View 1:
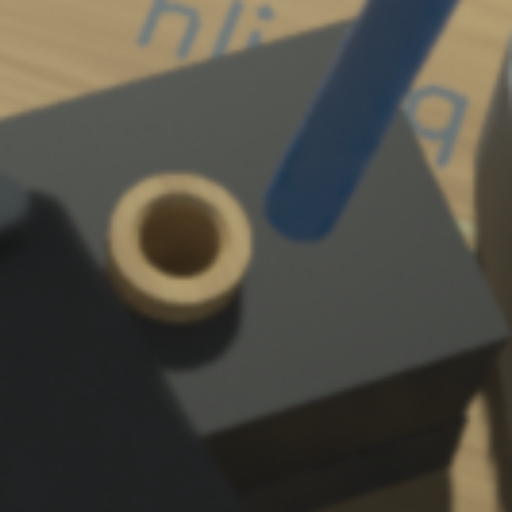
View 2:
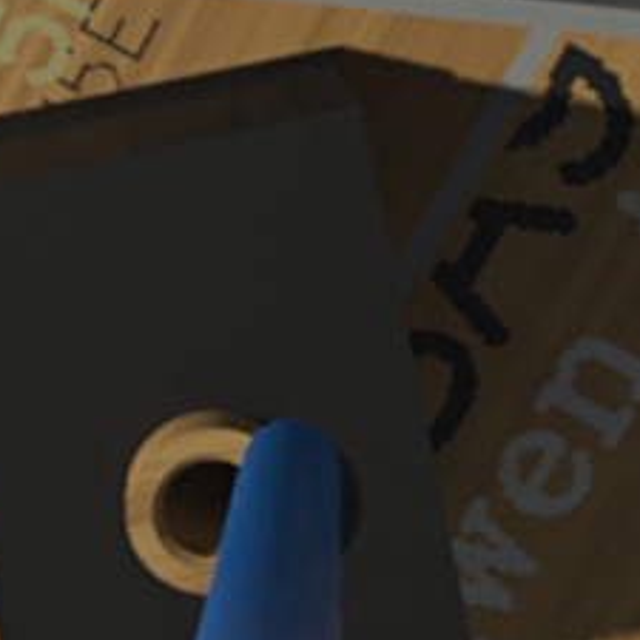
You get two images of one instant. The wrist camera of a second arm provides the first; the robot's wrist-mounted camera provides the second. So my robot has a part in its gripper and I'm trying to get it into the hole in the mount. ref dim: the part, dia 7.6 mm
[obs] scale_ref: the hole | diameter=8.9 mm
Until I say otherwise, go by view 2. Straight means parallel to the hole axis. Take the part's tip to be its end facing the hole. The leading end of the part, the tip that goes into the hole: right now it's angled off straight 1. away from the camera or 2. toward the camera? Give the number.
1

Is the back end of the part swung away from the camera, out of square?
No

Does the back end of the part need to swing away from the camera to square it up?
Yes

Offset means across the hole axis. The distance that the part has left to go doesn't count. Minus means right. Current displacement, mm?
-6.7 mm

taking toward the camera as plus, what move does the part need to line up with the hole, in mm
-8.4 mm

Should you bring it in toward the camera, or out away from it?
Out away from it

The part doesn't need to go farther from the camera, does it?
Yes, it does.

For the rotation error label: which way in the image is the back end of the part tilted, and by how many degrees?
Left, 4°
